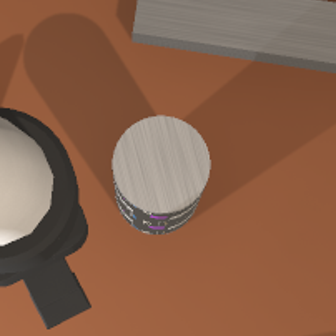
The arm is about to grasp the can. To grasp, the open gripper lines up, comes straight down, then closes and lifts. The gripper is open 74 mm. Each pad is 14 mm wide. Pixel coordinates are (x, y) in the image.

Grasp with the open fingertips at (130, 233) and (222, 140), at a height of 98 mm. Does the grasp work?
Yes.
